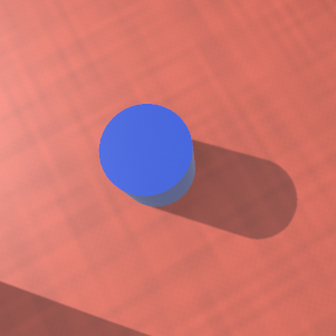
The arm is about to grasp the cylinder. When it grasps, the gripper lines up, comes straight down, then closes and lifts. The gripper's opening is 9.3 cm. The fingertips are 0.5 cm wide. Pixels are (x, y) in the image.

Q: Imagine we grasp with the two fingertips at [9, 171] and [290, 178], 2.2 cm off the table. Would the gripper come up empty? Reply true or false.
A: false
